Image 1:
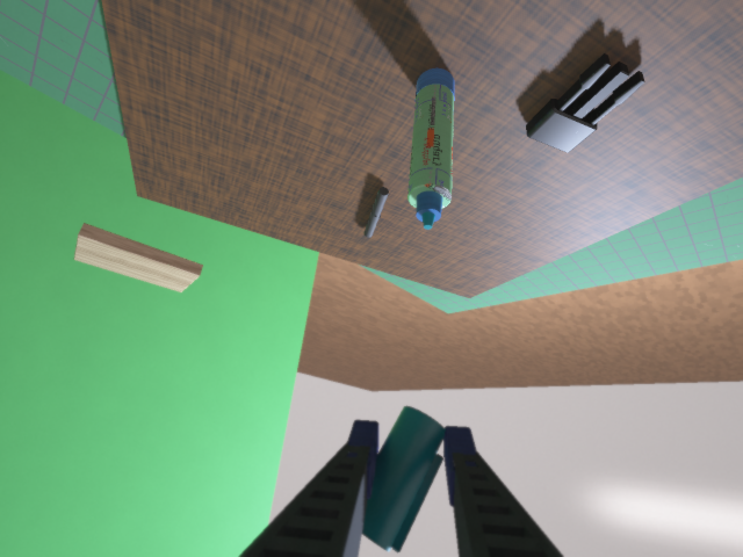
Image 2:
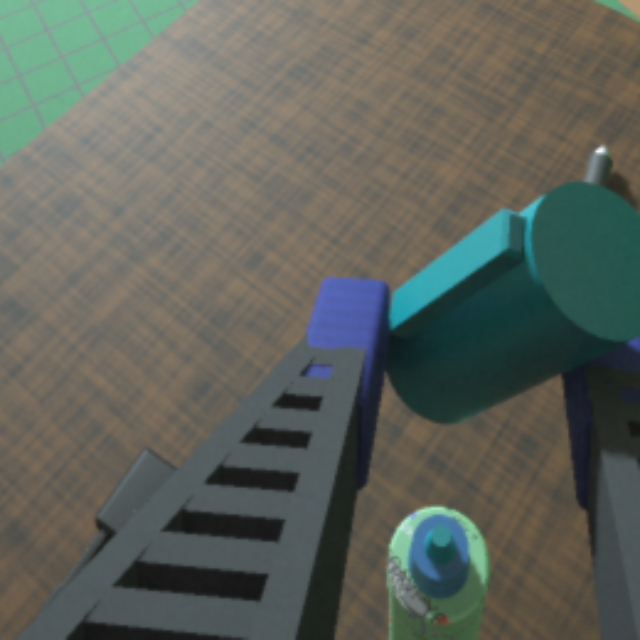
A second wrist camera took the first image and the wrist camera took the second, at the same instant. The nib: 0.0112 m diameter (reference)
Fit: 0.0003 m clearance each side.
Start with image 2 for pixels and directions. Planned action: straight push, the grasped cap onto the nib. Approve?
No. Tilt the grasped cap's rear end 25 deg left and 7 deg away from the camera, pivoting on its leading end. Shift the grasped cap 2.1 mm right and 3.9 mm away from the camera. Then slide it straight on.
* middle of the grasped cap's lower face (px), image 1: (425, 419)
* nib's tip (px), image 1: (427, 227)
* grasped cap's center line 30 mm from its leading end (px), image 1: (375, 515)
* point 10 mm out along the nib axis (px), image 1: (426, 248)
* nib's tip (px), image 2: (441, 535)
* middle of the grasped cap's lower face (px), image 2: (438, 355)
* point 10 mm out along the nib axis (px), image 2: (442, 514)
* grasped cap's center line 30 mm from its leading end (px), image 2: (571, 274)
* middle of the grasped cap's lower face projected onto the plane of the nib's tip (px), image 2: (426, 559)
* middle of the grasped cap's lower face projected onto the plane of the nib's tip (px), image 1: (434, 222)
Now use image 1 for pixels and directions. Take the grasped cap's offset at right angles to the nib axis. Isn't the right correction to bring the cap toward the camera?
No
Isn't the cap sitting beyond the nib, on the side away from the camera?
No
